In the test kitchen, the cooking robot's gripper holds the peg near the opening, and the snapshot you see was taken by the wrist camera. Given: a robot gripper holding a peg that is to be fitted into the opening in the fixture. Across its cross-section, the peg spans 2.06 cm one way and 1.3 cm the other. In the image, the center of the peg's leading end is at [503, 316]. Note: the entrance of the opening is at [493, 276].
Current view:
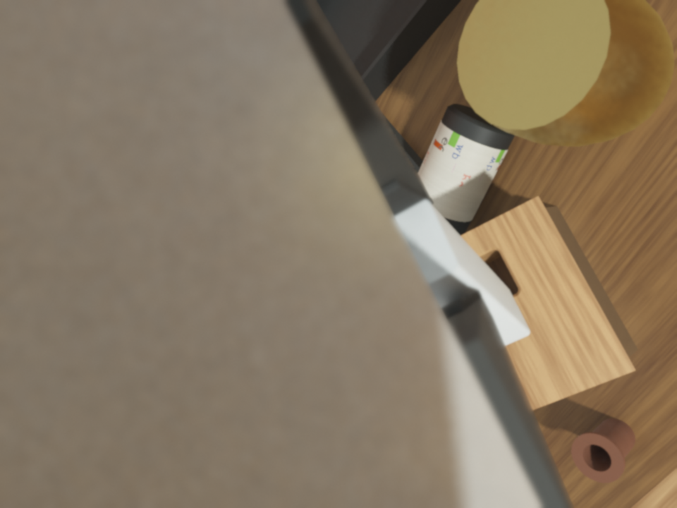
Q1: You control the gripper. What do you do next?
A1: Swing the peg's back end 7° right and 13° down in the image, pivoting on its tip. Move the peg 0.0064 m left and 0.0165 m up in the image. Then push it straight in.
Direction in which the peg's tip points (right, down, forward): [0.47, 0.28, 0.83]

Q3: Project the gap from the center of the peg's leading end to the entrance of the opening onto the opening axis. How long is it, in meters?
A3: Can't tell exactly when looking along the axis: probably 0.0070 to 0.0330 m. A side view would settle it.
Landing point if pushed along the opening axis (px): [509, 314]
